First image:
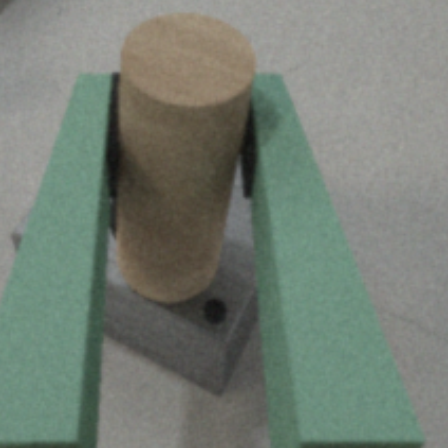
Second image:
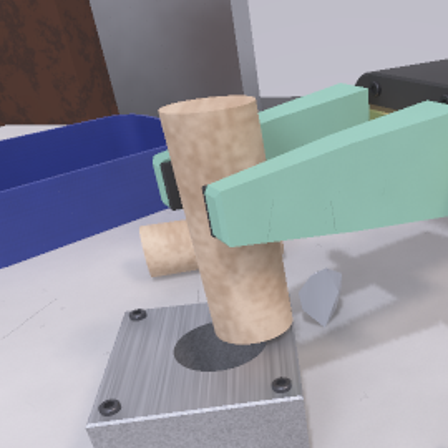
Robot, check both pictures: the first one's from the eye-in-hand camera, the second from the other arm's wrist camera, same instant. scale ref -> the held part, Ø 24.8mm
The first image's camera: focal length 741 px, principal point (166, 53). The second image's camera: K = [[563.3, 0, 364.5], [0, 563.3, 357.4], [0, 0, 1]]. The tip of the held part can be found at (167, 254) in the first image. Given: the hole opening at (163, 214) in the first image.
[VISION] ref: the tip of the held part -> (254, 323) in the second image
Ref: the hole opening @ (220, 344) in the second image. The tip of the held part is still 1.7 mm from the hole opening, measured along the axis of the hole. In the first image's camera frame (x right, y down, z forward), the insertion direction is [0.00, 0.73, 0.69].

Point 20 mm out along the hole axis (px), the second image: (208, 286)
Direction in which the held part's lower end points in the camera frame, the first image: [-0.06, 0.73, 0.68]
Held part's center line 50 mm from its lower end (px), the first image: (182, 113)
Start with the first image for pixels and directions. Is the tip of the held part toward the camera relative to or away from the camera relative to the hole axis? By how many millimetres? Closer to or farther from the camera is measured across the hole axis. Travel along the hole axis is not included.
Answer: Toward, 12.6 mm
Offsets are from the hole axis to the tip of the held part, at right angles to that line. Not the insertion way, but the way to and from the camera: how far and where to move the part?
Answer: 12.6 mm farther from the camera
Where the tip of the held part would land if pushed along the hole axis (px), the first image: (167, 258)
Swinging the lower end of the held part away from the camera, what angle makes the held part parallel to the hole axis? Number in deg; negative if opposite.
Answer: 0.6
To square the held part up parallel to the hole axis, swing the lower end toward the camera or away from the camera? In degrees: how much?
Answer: Away, 0.6°
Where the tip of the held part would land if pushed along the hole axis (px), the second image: (254, 328)
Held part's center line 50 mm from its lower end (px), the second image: (220, 164)
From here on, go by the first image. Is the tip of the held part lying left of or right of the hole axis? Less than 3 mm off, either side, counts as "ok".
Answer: ok
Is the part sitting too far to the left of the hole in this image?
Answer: No
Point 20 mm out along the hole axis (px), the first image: (163, 165)
